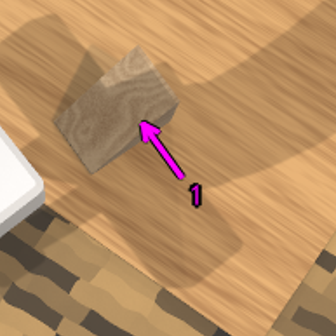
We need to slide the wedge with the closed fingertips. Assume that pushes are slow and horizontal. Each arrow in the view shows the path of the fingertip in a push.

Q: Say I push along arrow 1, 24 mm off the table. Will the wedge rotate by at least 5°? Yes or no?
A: No
